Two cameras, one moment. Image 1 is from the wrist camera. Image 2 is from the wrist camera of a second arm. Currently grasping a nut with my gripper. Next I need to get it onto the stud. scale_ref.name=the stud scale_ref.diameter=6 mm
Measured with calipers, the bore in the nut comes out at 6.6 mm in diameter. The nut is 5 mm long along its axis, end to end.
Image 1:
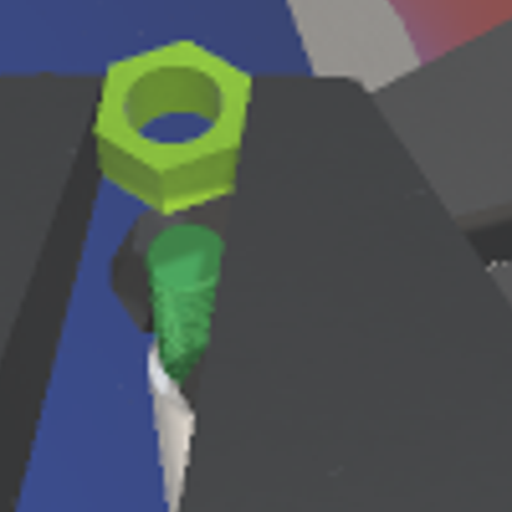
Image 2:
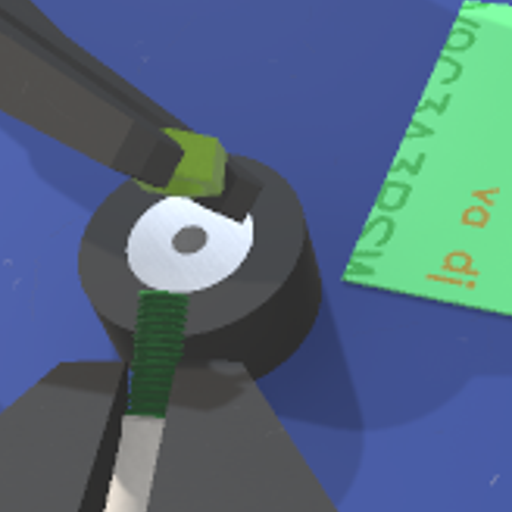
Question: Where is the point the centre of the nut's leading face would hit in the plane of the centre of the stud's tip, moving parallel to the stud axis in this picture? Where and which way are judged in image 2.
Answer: x=163, y=294
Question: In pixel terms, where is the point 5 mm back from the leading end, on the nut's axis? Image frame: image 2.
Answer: x=180, y=144
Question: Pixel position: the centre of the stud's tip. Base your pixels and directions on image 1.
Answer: x=186, y=255
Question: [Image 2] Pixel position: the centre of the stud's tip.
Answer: x=164, y=294
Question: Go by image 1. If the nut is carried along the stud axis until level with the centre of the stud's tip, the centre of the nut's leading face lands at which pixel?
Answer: x=189, y=253
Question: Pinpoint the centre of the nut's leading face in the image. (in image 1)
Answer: x=178, y=150
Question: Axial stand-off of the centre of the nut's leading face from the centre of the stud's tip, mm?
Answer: 12.5 mm
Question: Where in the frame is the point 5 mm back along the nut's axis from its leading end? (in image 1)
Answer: x=173, y=105
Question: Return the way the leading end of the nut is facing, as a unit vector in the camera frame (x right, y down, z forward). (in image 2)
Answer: [-0.10, 0.98, -0.17]
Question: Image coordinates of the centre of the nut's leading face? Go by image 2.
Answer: x=175, y=186
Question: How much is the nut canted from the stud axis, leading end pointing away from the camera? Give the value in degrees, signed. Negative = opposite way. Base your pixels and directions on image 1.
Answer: 0
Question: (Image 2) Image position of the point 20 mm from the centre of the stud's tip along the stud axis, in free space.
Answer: x=183, y=124
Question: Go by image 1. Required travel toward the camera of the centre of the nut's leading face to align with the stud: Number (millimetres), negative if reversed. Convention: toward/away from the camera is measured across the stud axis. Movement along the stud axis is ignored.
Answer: 0.1
